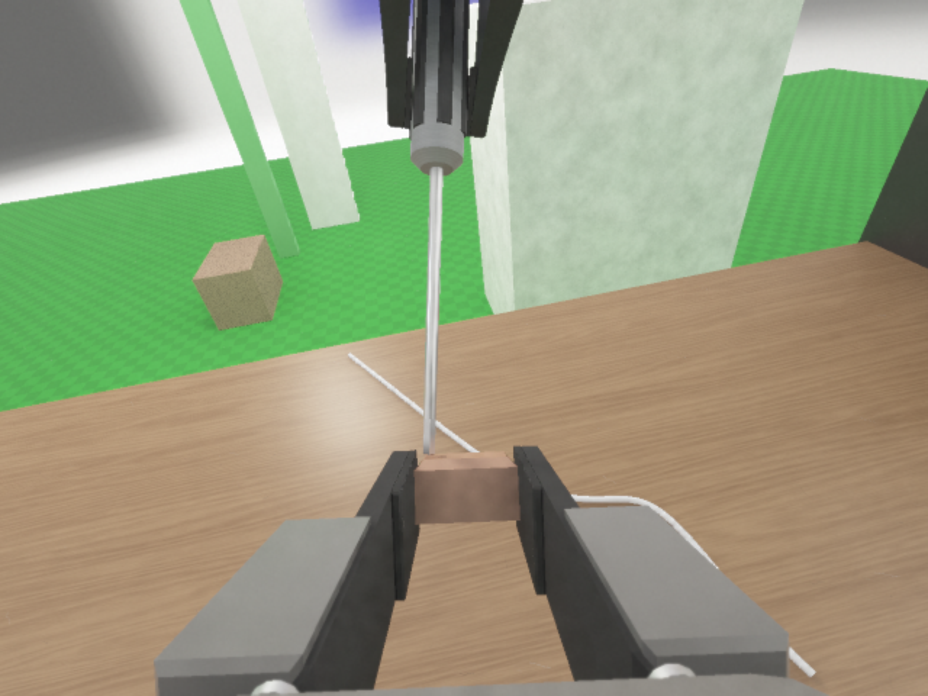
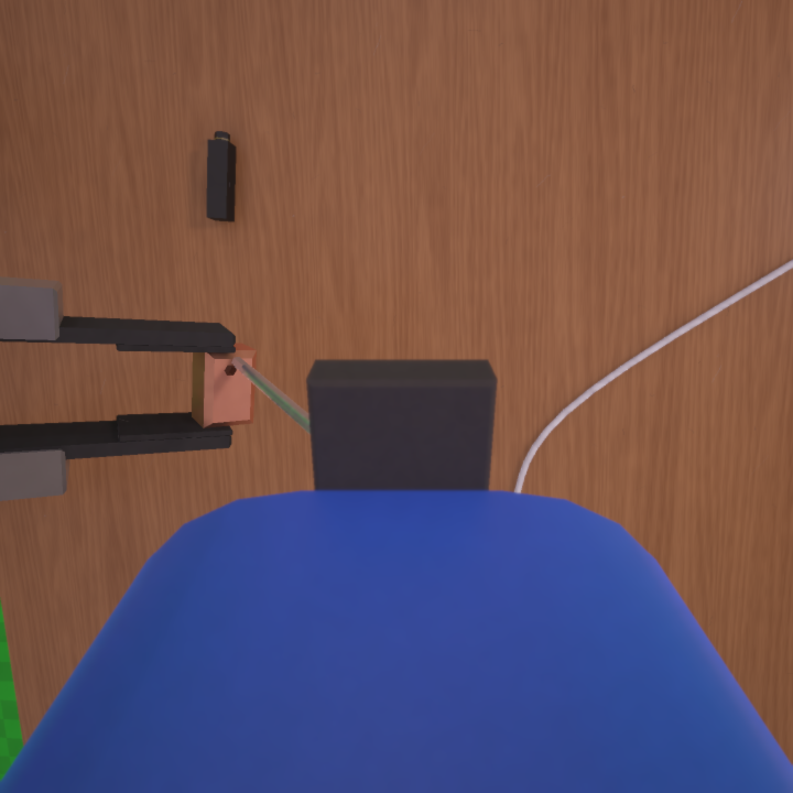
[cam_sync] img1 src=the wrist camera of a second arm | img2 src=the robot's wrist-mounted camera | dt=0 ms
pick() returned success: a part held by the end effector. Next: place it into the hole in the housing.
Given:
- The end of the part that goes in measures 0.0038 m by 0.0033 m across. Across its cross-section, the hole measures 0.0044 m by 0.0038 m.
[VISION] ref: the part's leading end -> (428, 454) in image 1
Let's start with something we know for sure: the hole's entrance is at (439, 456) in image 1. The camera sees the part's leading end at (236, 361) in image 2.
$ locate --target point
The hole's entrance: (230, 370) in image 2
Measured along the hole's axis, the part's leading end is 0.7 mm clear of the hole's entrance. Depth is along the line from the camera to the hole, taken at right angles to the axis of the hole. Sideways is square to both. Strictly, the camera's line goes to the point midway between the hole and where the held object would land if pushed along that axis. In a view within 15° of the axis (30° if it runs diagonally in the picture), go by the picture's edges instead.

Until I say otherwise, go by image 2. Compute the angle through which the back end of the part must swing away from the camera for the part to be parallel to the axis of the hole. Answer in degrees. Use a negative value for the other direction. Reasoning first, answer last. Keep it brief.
If it were straight, the part would be seen about 24° from end-on
It's seen about 24° from end-on
Its back end leans 24 - 24 = 0°
So: 0

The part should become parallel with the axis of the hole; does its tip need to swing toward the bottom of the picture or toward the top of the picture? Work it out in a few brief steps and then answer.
Tip at (236, 361)
50 mm back along its center line: (295, 412)
If it were straight, that would be at (304, 400)
The difference has a component of 14.6 px toward the bottom of the picture
At about 3.76 px/mm, that's 14.6 / 3.76 = 3.9 mm
Its back end leans asin(3.9 / 50) = 4° that way, so its tip points toward the top of the picture
So: down

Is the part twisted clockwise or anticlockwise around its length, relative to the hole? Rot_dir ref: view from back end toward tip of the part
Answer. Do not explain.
anticlockwise

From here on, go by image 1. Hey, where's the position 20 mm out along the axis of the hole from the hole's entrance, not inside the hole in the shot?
(437, 385)

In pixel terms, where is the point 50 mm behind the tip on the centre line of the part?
(433, 280)

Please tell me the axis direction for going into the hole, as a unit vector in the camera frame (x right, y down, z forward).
[0.04, 0.99, -0.11]

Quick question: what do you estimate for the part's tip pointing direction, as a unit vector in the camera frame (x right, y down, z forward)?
[-0.02, 1.00, -0.06]

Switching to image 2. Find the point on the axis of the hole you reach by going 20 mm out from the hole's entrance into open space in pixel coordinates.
(253, 384)

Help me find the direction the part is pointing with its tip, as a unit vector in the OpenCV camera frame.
[-0.55, -0.32, 0.77]

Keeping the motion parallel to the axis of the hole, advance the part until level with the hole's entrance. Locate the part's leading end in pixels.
(236, 361)

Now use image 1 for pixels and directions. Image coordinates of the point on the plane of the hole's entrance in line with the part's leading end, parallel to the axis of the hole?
(428, 456)

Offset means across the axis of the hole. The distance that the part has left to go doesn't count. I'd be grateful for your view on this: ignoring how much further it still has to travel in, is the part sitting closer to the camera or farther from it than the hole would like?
farther

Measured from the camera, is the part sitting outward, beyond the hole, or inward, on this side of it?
Outward
